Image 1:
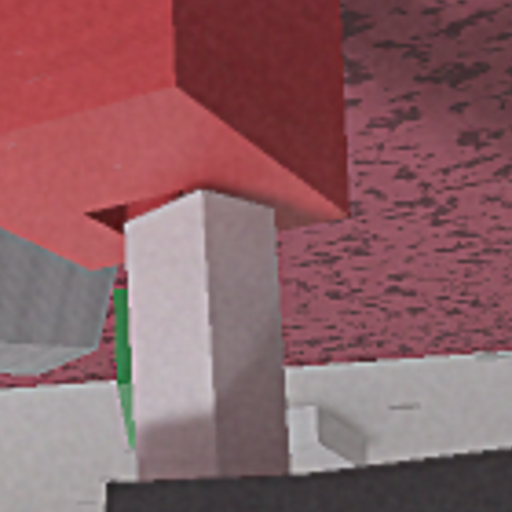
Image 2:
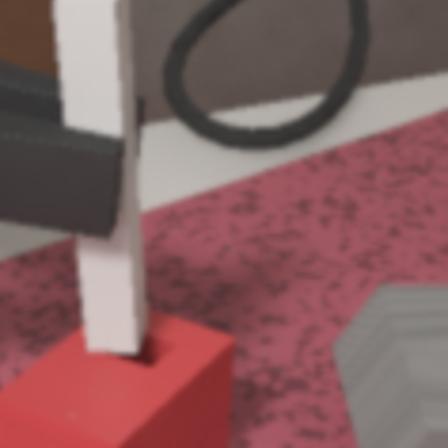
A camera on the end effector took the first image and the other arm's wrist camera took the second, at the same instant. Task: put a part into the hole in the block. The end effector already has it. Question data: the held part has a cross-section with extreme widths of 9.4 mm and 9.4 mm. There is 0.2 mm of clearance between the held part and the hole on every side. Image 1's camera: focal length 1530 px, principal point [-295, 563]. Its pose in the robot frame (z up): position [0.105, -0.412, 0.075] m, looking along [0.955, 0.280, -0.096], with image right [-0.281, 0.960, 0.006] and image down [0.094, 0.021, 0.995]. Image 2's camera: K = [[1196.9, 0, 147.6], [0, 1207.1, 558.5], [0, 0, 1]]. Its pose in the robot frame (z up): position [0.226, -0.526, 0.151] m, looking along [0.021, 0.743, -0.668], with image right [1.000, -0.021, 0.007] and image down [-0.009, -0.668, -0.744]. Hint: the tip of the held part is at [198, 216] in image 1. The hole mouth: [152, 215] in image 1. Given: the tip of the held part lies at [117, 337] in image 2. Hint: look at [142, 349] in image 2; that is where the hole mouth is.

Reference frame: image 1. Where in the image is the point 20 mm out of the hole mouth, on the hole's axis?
[160, 420]

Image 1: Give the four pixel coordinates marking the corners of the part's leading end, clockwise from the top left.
[124, 223], [201, 189], [274, 208], [195, 241]

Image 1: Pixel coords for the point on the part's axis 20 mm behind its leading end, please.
[210, 425]

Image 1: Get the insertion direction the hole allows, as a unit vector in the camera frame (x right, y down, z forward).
[-0.01, -1.00, 0.10]

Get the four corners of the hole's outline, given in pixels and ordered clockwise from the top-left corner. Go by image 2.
[106, 353], [134, 330], [177, 345], [150, 369]

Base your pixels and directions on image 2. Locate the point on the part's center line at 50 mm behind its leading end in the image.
[97, 70]

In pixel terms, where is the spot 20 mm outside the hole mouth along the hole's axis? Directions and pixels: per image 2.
[142, 252]

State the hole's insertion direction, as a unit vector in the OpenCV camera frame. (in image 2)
[-0.01, 0.74, 0.67]

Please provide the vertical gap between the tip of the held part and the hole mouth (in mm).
1.5 mm

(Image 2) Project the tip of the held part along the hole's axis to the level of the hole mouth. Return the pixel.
[117, 344]

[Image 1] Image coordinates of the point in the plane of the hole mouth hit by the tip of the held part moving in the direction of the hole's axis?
[197, 200]

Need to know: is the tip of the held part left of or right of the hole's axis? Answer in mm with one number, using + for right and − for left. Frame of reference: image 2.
-4.7

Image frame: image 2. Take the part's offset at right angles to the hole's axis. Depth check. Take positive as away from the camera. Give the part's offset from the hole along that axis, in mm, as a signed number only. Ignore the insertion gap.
+1.7

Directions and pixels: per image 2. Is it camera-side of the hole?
No.

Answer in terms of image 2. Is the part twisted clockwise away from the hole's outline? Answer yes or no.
No

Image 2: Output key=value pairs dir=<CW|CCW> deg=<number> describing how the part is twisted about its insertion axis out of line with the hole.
dir=CCW deg=20

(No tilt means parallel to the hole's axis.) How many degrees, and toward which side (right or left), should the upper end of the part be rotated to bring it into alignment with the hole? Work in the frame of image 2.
3° to the right

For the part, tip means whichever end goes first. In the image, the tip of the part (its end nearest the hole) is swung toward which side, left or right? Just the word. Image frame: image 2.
right

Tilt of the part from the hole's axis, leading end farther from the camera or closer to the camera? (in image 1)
Farther

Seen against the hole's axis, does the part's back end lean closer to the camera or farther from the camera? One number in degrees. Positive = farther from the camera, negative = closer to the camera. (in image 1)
-3
